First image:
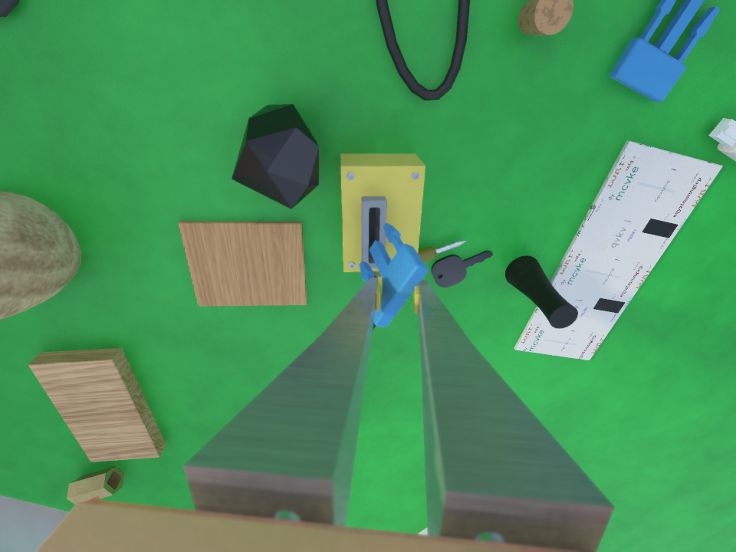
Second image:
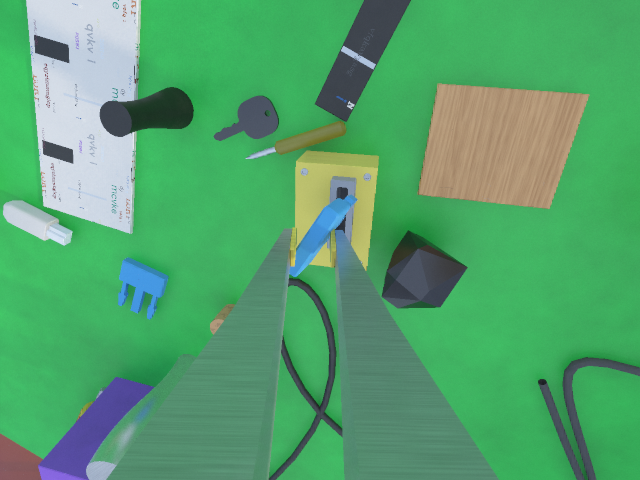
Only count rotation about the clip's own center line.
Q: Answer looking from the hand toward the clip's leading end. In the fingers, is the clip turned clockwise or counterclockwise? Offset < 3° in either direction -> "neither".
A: Clockwise
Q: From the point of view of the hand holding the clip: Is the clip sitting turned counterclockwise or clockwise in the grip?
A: Clockwise
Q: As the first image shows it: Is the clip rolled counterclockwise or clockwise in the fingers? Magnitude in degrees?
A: 32° clockwise
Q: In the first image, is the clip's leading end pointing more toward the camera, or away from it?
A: Away
